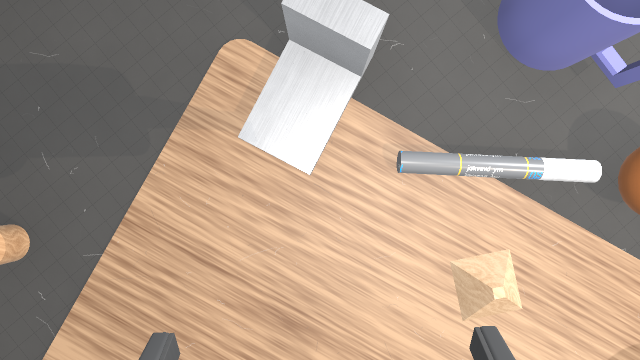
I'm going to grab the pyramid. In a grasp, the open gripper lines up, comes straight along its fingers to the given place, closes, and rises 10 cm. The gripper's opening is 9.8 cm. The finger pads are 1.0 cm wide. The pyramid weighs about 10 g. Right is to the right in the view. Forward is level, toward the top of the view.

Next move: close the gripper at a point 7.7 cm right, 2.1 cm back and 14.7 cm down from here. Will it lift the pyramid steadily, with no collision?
No.
